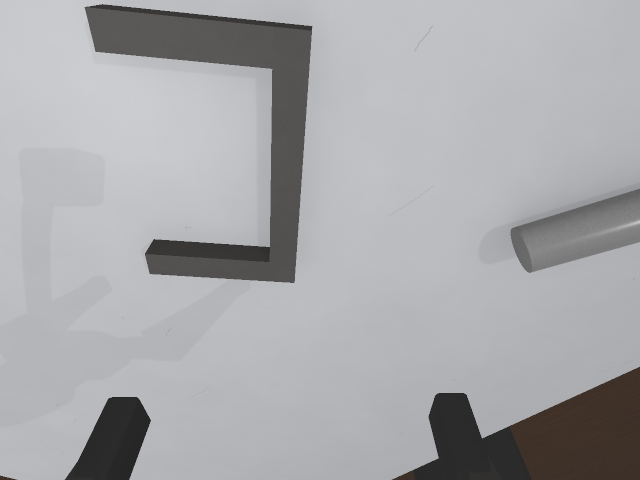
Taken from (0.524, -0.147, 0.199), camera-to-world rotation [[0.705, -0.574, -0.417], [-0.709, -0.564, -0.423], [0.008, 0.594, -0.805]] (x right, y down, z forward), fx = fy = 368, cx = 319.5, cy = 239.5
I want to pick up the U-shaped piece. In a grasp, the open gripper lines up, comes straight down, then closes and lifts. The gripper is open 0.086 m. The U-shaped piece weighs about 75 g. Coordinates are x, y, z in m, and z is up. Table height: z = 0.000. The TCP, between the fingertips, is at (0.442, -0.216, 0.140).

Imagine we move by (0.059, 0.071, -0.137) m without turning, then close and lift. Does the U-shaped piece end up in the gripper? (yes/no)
no

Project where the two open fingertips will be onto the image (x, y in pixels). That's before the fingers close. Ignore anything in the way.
(182, 11) and (372, 8)

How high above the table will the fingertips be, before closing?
0.003 m

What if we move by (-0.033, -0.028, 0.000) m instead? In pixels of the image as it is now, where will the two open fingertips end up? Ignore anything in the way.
(169, 471) and (401, 468)

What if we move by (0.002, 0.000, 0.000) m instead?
(150, 406) and (437, 403)

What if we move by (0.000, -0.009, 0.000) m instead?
(171, 419) and (447, 415)
